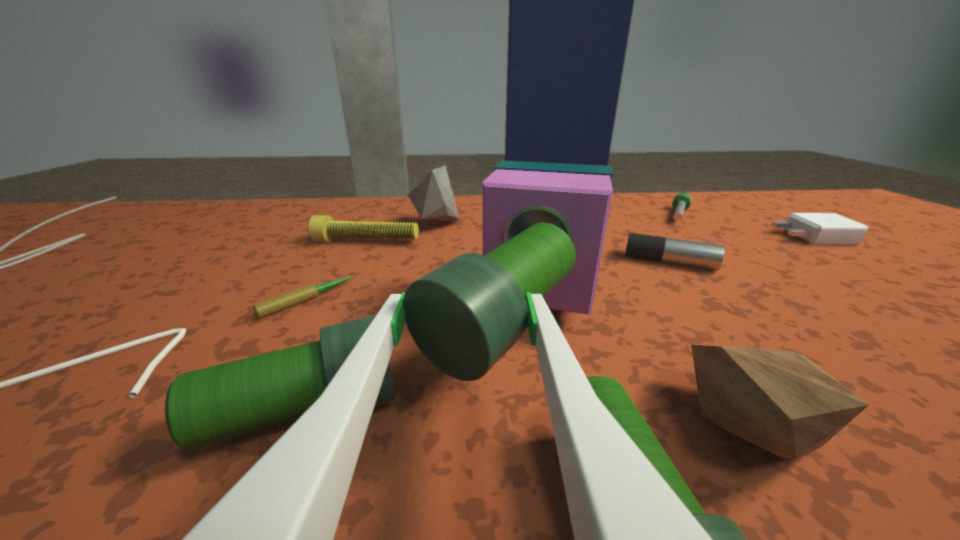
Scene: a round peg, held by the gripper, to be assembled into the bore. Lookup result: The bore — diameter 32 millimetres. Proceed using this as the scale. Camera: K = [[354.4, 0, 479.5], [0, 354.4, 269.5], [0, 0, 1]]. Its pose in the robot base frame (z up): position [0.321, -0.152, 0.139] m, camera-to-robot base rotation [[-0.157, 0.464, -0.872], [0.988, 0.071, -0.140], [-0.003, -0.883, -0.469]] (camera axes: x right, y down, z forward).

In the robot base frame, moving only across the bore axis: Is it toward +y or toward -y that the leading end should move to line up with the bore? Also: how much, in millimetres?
7.1 mm -y
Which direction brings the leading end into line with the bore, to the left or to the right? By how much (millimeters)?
7.4 mm left
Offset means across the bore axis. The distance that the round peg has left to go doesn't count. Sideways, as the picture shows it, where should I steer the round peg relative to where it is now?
Further left
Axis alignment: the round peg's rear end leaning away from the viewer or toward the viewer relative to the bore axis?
away
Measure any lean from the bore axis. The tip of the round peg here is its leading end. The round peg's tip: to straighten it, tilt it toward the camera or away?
Away, by 6°.
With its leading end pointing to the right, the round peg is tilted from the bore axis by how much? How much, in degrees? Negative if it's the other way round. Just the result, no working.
21
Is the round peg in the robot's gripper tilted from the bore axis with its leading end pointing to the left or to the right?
right
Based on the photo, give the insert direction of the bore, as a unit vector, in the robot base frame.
[-0.99, 0.12, 0.00]
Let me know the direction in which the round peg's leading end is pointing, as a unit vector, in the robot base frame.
[-0.88, 0.47, 0.03]
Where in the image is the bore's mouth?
(537,239)
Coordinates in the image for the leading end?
(549,249)
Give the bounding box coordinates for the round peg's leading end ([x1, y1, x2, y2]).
[526, 225, 573, 273]
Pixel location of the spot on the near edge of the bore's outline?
(545,210)
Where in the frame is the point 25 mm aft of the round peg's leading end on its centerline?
(523,269)
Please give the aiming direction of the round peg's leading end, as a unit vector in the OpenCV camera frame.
[0.61, -0.41, 0.69]
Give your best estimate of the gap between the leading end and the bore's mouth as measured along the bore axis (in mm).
7.6
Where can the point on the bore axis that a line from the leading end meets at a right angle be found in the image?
(535,244)
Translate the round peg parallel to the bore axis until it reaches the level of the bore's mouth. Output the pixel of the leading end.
(550,243)
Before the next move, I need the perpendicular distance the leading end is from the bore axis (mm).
7.5
